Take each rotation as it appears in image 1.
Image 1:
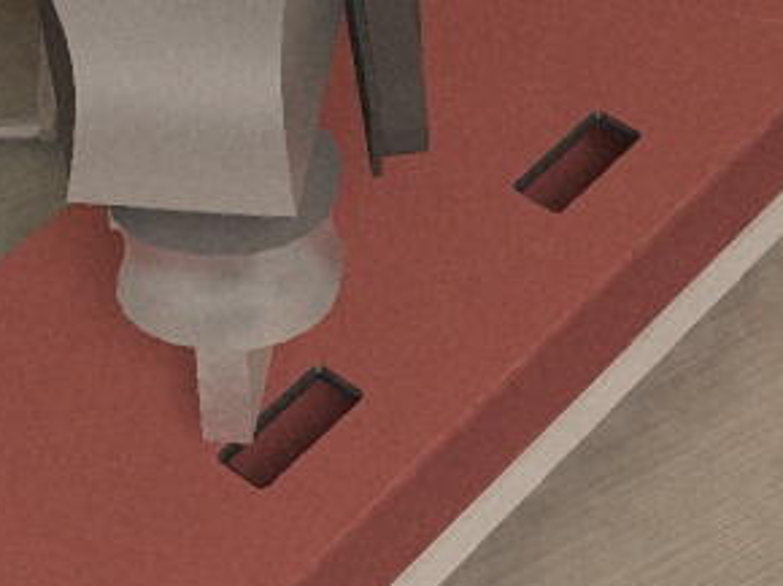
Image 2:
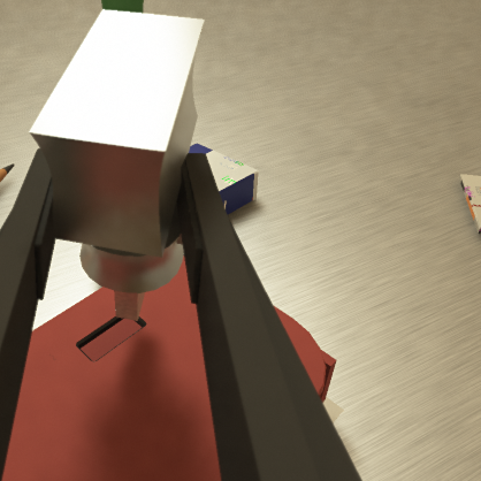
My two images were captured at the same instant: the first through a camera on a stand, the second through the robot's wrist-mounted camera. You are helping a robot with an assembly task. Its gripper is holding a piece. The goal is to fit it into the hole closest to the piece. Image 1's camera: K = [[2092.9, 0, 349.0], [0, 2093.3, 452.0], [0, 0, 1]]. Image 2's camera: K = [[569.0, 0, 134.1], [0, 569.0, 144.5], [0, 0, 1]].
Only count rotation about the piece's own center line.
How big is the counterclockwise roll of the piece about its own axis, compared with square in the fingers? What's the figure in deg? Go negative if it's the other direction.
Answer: -13
